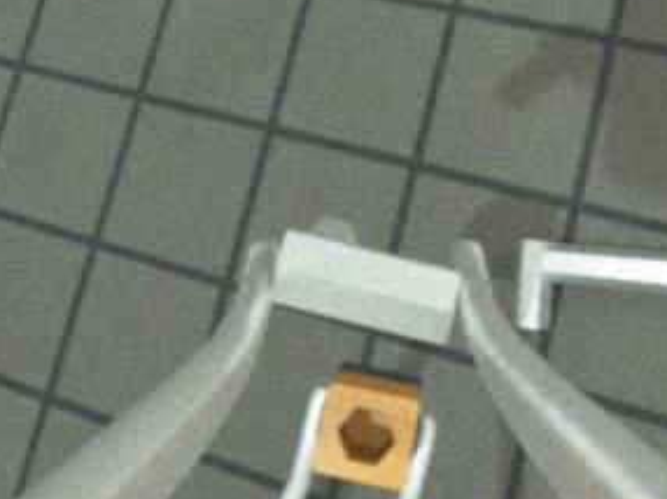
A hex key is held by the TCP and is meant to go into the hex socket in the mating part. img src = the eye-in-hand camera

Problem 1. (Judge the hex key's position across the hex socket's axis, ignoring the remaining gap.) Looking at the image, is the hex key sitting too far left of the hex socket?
Yes

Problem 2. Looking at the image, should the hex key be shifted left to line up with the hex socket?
No

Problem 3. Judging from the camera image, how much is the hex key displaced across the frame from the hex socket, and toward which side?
6 mm toward the left

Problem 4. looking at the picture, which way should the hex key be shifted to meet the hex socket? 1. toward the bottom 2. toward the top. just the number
1

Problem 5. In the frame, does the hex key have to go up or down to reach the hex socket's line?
It has to go down in the frame.

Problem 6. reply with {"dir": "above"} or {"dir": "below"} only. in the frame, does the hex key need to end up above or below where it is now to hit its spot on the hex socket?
{"dir": "below"}

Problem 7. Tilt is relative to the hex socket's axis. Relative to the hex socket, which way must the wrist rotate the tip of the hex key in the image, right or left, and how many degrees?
Right, 4 degrees

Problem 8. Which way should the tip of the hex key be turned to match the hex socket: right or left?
Right
